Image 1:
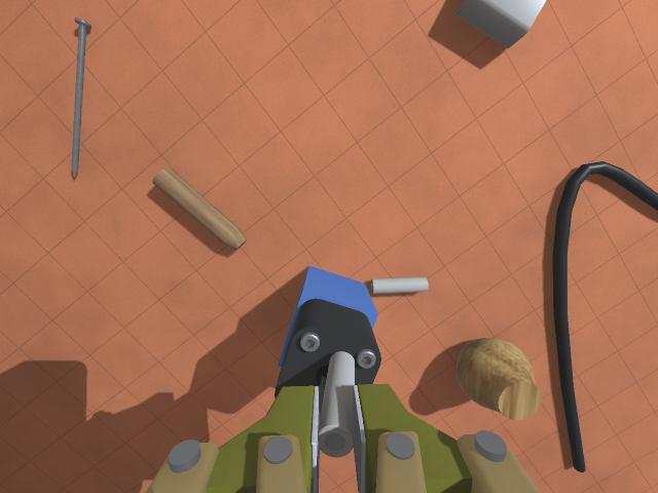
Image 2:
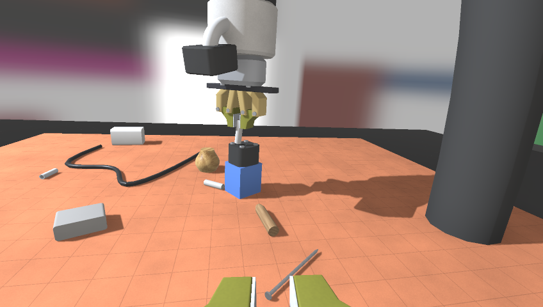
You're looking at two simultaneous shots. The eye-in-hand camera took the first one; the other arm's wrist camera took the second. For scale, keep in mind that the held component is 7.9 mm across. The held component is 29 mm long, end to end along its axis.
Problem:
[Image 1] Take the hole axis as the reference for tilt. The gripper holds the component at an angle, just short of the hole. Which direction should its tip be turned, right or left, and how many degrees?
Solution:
Left, 6 degrees

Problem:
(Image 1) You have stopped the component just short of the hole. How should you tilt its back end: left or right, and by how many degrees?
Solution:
Right, 6°

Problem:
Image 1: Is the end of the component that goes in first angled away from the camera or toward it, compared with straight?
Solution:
away

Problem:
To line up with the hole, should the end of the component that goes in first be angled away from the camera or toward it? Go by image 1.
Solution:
toward

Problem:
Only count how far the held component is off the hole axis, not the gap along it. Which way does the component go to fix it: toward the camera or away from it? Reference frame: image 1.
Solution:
Away from the camera, 6.5 mm.

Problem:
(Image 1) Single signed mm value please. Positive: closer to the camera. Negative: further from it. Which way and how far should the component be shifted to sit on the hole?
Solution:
-6.5

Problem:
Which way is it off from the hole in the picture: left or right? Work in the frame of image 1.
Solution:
Right

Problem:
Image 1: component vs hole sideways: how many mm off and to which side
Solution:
4.9 mm, right

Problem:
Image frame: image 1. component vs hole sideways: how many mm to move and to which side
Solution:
4.9 mm, left
